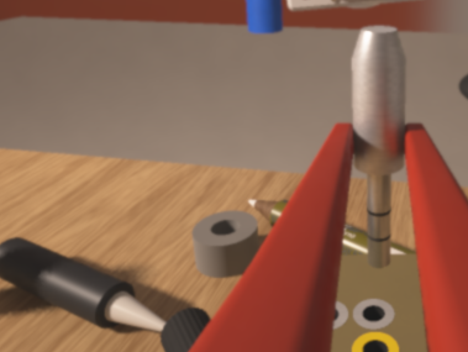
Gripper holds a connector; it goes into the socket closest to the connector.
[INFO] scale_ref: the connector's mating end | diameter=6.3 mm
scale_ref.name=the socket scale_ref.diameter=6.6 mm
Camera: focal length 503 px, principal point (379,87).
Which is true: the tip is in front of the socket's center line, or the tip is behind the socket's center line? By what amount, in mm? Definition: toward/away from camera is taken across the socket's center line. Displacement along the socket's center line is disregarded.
In front, 1 mm

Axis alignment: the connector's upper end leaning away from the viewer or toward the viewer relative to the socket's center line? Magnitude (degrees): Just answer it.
0°

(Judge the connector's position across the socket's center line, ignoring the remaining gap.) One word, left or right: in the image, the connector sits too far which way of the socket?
right

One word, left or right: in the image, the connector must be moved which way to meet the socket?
left

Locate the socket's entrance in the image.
(373,313)

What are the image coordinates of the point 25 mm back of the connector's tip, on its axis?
(379,181)

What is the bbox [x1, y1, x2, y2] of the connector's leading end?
[371, 258, 387, 268]

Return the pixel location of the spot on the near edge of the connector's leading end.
(379,268)

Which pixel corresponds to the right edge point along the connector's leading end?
(387,263)

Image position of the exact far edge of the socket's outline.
(373,305)

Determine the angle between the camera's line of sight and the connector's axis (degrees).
53°

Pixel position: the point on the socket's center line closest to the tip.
(373,260)

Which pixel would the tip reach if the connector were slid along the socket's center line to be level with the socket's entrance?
(378,317)

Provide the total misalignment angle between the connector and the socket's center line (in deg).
1°
